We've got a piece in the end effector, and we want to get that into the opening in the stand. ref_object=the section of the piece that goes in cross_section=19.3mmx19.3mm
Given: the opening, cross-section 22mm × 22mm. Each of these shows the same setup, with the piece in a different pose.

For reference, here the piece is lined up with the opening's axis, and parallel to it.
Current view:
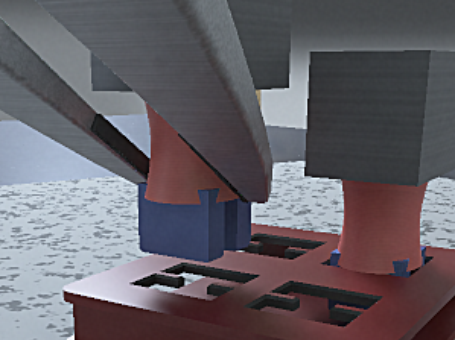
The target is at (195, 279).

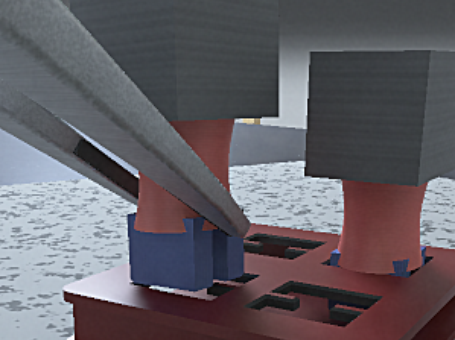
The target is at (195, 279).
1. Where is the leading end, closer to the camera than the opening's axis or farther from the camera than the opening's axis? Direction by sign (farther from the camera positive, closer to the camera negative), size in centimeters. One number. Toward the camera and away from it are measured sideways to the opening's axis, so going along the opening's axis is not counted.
-0.34

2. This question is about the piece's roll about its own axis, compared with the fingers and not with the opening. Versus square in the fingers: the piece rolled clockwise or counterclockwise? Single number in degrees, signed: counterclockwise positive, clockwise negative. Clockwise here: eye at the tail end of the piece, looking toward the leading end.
15.2

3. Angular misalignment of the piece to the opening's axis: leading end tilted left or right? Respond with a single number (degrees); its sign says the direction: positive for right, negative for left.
1.6

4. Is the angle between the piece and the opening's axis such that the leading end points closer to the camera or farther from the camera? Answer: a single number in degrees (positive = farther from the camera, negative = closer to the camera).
-4.0

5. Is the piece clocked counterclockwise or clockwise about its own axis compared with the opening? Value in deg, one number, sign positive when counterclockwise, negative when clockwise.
-4.3

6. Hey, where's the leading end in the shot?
(188, 279)

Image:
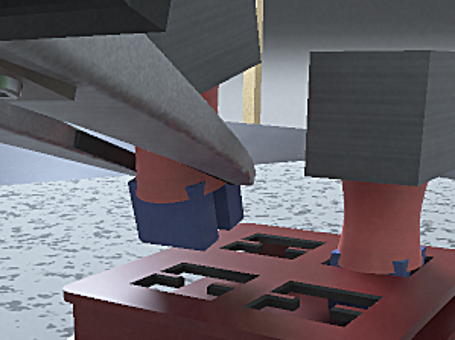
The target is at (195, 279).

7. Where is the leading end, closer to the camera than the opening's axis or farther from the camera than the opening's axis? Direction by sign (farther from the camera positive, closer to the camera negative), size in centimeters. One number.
0.96

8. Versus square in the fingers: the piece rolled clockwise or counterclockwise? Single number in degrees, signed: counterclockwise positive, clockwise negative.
0.0

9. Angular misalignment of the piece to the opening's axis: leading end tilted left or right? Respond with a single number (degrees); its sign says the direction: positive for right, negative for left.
8.3

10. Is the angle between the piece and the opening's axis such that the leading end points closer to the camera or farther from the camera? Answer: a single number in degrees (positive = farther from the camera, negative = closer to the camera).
10.7

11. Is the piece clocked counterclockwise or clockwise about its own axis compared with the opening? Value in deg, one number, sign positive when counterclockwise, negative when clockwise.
0.0

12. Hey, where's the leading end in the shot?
(192, 231)

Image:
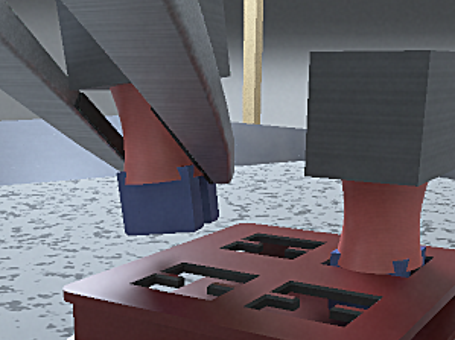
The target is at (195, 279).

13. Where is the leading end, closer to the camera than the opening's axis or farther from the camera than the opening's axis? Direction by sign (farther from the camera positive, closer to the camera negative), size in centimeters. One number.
1.83

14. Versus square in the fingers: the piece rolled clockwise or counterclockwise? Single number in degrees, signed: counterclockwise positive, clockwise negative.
13.4

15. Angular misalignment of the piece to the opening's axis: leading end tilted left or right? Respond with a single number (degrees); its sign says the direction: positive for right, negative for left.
6.5

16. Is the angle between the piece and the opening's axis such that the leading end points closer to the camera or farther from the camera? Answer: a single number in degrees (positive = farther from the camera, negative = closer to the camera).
-3.9

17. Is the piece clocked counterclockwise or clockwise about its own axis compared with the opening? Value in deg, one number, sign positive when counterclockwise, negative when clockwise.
13.4

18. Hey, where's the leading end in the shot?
(173, 227)

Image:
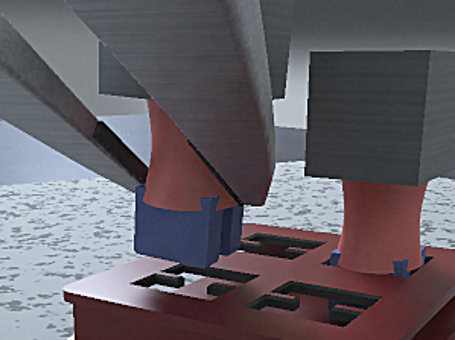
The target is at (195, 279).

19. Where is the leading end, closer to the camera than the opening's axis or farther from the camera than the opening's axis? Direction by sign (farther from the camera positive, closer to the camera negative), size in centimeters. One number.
0.26

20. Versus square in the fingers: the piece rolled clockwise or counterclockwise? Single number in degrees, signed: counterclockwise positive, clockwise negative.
0.0

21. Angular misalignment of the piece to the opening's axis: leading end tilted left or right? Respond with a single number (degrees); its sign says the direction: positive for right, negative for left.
-3.7

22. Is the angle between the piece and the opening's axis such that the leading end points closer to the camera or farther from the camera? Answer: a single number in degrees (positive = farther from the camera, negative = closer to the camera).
2.3

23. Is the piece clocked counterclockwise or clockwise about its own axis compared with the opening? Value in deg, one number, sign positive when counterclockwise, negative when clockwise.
6.1

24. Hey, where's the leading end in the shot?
(188, 252)
